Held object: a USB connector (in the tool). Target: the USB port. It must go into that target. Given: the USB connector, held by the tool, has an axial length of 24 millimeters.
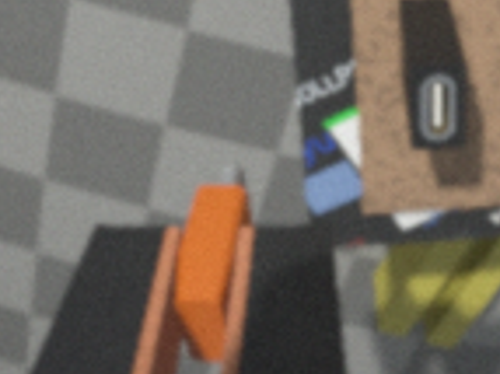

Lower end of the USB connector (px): [237, 187]
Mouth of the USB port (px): [438, 108]
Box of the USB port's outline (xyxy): [427, 81, 448, 135]
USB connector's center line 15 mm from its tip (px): [218, 270]
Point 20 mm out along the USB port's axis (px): [456, 207]
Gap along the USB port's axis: 7.1 mm
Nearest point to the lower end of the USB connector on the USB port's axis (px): [444, 140]
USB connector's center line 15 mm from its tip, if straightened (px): [224, 268]

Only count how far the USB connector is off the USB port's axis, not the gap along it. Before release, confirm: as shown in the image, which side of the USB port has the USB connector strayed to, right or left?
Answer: Left

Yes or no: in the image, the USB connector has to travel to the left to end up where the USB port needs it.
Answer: No

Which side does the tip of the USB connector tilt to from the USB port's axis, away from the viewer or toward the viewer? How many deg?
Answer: 1 degree toward

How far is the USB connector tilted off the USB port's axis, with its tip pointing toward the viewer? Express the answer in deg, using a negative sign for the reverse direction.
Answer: 1

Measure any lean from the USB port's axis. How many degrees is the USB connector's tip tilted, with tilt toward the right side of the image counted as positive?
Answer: 3°

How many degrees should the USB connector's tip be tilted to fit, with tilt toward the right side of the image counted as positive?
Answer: -3°

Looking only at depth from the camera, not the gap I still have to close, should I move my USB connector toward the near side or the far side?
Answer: Toward the near side.

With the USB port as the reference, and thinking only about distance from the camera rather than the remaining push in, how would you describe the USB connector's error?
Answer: Further from the camera than the target

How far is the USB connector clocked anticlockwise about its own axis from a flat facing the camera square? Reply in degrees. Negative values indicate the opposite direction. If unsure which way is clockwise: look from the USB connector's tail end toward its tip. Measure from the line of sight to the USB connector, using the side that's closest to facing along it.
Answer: 16
